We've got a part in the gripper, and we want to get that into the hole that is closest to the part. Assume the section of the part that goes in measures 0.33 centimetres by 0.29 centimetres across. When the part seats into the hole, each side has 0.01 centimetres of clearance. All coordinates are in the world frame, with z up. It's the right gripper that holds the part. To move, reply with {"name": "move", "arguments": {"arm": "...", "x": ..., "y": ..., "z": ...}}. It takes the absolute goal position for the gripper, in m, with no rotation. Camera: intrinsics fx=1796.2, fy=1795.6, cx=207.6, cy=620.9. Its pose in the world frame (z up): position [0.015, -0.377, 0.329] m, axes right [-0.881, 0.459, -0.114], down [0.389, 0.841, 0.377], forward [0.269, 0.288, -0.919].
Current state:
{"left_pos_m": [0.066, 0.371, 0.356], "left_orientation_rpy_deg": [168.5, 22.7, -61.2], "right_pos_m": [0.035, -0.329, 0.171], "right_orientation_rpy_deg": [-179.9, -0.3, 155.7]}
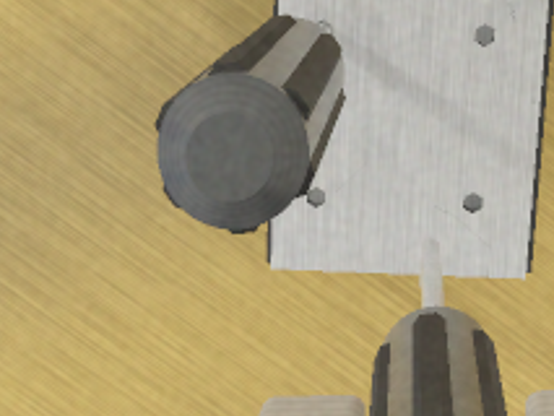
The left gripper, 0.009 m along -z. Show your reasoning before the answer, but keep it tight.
Now at [0.066, 0.371, 0.356]
Move by [0.000, 0.000, -0.009]
x: 0.066 + 0.000 = 0.066
y: 0.371 + 0.000 = 0.371
z: 0.356 - 0.009 = 0.347
=> {"name": "move", "arguments": {"arm": "left", "x": 0.066, "y": 0.371, "z": 0.347}}

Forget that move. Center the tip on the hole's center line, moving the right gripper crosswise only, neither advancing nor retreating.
{"name": "move", "arguments": {"arm": "right", "x": 0.027, "y": -0.329, "z": 0.171}}

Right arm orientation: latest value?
[-179.9, -0.3, 155.7]
